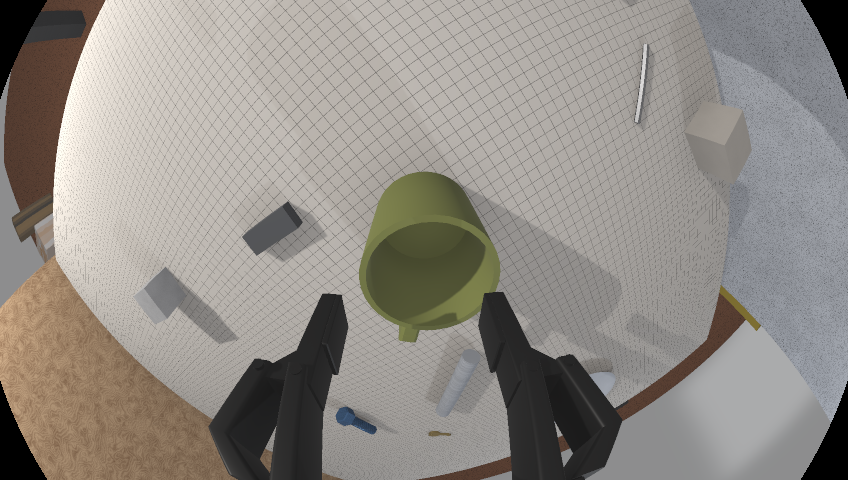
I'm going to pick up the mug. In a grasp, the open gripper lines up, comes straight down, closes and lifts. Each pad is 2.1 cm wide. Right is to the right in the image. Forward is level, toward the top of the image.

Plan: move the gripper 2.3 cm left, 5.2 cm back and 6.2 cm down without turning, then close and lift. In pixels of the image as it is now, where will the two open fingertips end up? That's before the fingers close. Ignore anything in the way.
[342, 305] and [425, 305]

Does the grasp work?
Yes
